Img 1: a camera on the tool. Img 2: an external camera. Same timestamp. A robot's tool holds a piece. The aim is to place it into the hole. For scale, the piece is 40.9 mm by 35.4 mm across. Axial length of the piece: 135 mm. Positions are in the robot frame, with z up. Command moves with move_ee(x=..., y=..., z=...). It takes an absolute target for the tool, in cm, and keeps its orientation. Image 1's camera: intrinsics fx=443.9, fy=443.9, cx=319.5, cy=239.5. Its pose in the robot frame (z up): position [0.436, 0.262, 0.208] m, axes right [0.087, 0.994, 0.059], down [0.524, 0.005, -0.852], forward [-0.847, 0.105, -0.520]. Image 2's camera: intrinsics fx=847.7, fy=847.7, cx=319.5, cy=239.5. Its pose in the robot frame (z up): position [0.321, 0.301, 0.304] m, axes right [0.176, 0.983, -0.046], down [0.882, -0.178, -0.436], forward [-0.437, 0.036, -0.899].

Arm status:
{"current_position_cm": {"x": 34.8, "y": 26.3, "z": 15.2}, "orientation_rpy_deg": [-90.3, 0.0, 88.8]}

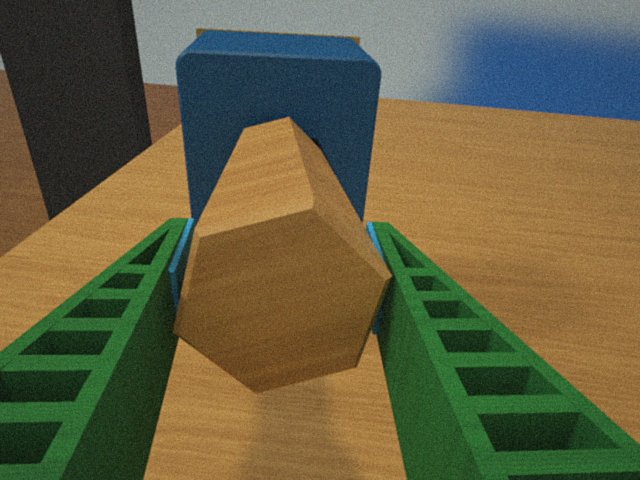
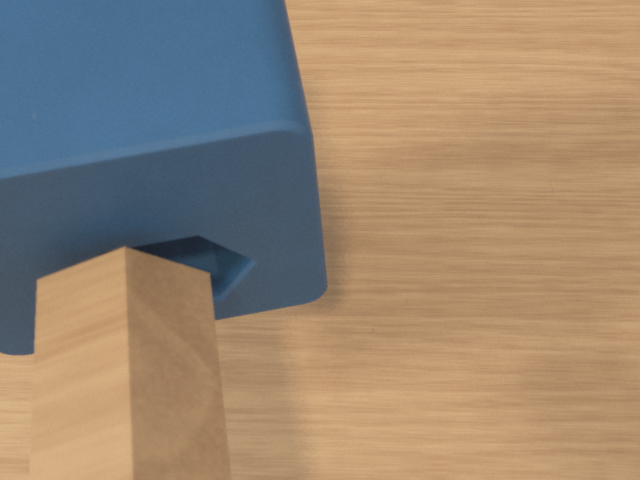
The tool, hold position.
move_ee(x=34.8, y=26.3, z=15.2)

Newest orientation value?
[-90.3, 0.0, 88.8]
